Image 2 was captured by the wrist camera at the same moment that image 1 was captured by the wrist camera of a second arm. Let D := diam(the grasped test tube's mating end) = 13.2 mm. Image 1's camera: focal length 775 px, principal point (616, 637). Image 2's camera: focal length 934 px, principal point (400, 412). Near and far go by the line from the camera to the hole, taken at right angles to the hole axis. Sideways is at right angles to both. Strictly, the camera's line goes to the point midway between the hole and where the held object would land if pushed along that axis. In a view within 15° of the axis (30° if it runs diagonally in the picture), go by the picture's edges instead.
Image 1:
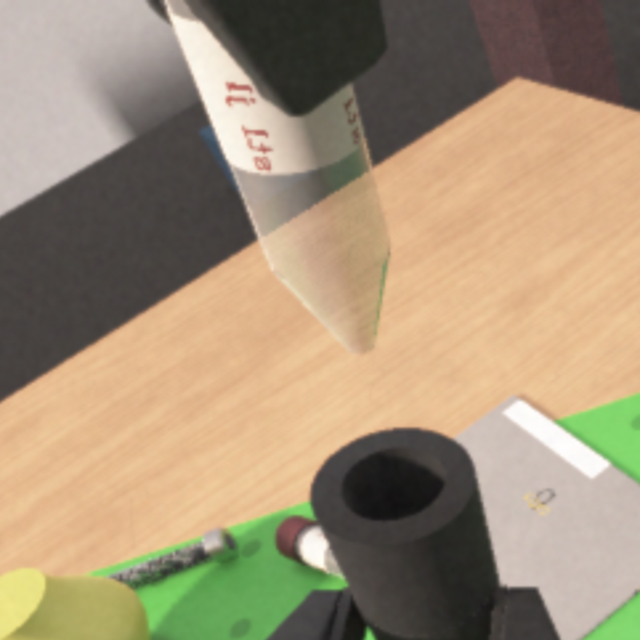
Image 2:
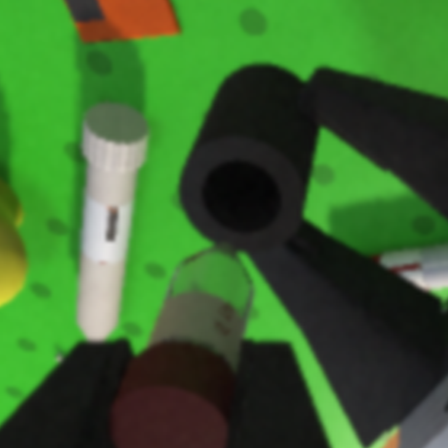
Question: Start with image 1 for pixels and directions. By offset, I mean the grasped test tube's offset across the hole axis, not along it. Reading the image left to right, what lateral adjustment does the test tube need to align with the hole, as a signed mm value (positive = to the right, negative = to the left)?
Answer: -1.7 mm
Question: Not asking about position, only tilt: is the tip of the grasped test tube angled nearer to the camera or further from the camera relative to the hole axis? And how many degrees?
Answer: 0°
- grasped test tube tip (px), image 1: (361, 345)
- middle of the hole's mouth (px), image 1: (393, 482)
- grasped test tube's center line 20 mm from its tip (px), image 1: (305, 172)
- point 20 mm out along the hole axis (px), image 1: (352, 365)
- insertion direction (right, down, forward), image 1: [0.01, 0.56, 0.83]
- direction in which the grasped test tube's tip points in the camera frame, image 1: [0.01, 0.56, 0.83]
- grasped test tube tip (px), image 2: (224, 250)
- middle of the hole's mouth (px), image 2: (241, 197)
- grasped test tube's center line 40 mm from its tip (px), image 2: (179, 400)
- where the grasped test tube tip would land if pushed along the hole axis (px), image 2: (243, 189)
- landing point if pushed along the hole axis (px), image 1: (405, 479)
